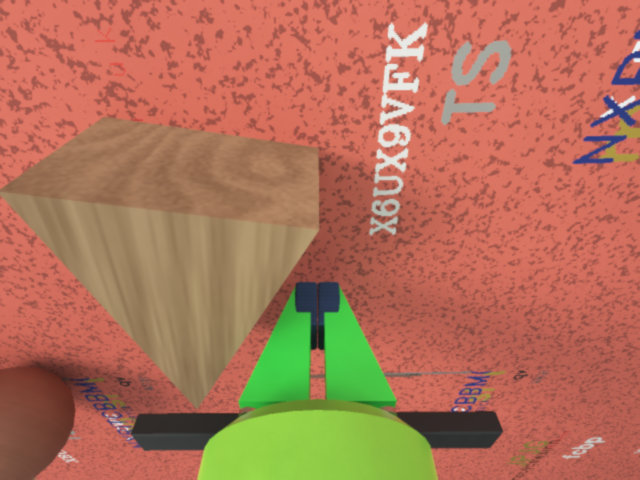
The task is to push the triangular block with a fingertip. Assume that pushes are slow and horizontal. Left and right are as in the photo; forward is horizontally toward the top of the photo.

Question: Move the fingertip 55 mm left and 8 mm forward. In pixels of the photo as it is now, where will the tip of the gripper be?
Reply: (173, 282)

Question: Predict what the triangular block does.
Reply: It slides, and turns clockwise by about 45° (seen from above).
